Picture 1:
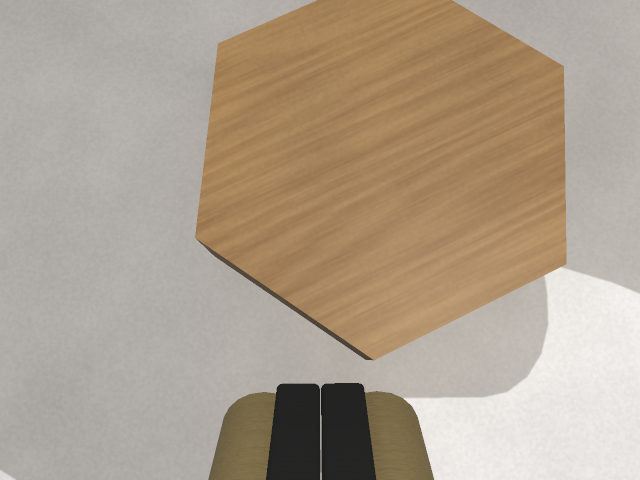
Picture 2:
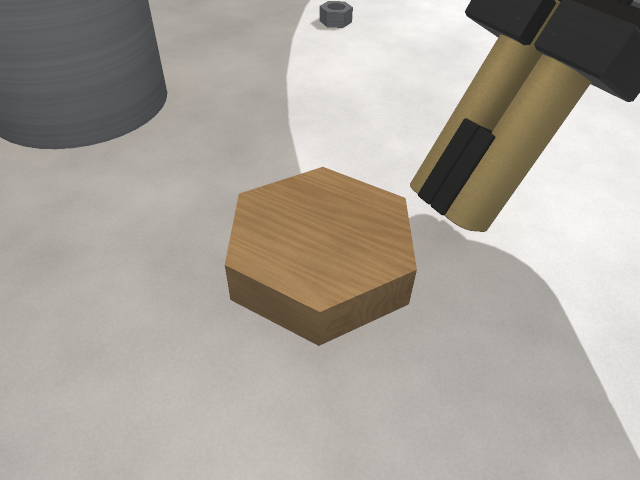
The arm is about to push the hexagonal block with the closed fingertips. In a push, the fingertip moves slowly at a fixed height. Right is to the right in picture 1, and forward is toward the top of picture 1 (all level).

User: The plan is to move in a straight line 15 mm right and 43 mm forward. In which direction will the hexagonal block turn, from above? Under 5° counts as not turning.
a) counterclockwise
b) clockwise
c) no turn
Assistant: a

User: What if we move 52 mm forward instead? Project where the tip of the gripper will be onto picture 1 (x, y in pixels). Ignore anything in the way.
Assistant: (320, 150)
